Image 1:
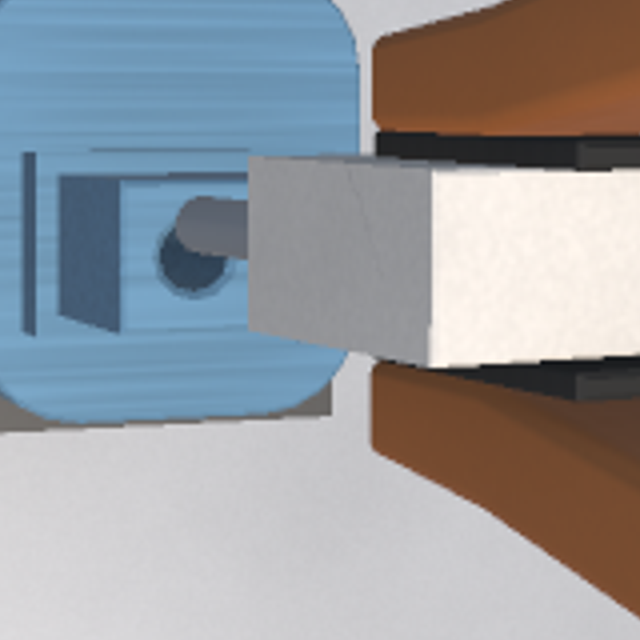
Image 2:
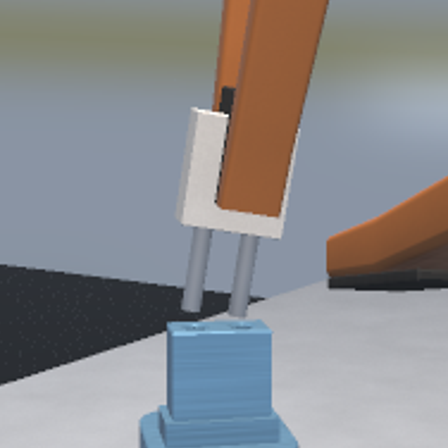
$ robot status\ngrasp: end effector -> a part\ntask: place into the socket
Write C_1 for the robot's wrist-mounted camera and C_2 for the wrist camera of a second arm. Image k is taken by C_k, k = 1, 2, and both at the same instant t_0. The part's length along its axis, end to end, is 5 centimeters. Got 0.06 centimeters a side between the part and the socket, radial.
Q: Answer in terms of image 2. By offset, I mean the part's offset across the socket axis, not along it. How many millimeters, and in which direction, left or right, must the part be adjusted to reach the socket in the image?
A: 1 mm, right

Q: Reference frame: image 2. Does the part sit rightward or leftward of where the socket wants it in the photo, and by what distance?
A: Leftward, 1 mm

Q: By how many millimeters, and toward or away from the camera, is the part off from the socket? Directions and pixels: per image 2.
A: 3 mm away from the camera.

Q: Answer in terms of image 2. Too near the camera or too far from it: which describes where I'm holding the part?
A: Too far from it.

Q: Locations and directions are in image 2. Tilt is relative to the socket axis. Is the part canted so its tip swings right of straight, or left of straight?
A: Left

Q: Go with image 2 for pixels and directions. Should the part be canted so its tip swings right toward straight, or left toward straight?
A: Right
